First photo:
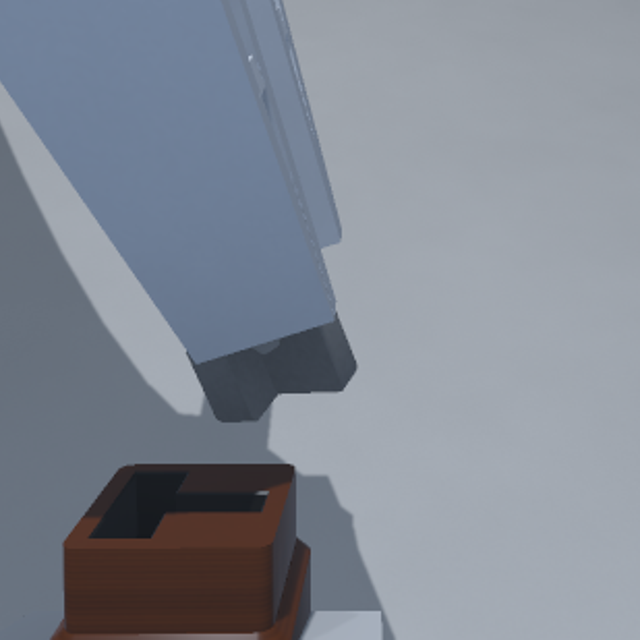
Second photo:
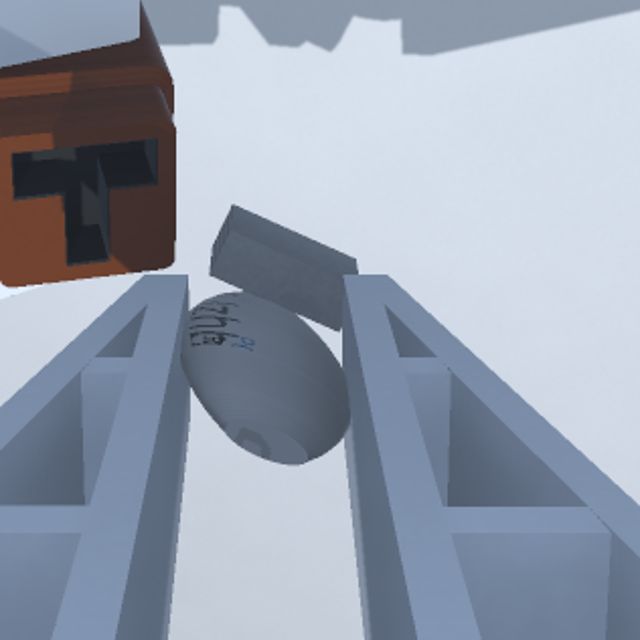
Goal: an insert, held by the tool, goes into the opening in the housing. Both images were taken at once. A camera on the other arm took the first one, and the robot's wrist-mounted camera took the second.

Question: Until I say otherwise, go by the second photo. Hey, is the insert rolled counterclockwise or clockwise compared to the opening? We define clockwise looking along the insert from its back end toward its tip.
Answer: Clockwise
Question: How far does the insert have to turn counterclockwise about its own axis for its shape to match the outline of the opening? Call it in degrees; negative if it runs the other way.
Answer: 25.0
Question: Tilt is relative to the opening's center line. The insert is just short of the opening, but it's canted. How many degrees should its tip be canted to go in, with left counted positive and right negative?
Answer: +9.1°
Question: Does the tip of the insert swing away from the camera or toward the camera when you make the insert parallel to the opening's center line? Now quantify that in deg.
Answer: 21.5° toward
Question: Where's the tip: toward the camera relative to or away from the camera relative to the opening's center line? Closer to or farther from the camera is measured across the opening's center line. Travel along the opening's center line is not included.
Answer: Away
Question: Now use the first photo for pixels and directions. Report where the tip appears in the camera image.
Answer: [300, 383]
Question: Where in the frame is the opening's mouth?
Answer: [189, 502]
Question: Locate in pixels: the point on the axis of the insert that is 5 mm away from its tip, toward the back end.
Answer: [284, 346]
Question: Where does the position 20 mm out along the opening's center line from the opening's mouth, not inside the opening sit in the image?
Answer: [186, 295]
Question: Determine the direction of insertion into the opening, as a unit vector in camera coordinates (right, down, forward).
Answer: [0.00, 1.00, 0.06]
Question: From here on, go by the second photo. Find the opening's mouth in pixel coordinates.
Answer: [87, 206]
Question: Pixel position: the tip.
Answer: [265, 287]
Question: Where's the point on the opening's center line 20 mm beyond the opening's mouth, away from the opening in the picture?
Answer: [119, 331]
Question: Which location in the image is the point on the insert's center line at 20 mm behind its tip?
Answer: [265, 364]
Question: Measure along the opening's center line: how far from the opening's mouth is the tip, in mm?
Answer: 5.9 mm
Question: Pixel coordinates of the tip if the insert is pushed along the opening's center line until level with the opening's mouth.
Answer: [251, 253]
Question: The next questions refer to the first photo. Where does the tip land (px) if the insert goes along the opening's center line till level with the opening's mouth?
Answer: [300, 434]
